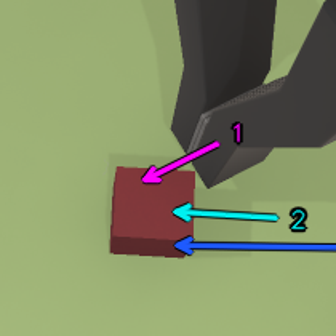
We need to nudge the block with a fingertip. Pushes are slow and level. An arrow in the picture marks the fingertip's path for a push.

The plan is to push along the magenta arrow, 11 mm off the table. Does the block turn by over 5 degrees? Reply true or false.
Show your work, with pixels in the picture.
The push goes from (216, 144) to (144, 180).
In the picture, it goes mostly left.
The center of mass is at (151, 213). Projected to the push's height, it's at (152, 209).
The push's line passes above the center of mass.
Pushing left, above the center of mass, turns it counterclockwise.
Answer: true
